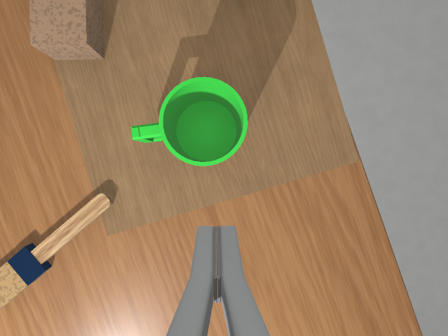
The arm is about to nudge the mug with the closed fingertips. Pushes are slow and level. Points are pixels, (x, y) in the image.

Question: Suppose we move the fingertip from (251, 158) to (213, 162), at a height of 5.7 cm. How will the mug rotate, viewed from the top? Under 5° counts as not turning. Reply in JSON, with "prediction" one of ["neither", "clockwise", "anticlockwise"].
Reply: {"prediction": "clockwise"}
